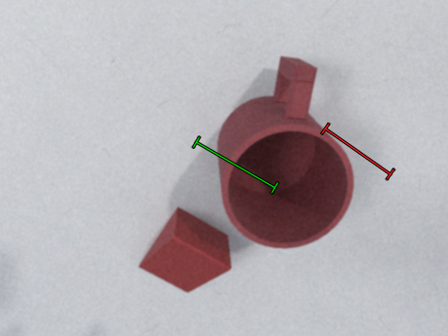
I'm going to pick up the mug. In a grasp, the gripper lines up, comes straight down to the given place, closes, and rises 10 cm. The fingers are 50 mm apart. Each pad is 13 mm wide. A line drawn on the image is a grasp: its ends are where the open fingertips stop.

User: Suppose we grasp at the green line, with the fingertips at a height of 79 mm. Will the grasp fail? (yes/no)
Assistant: no
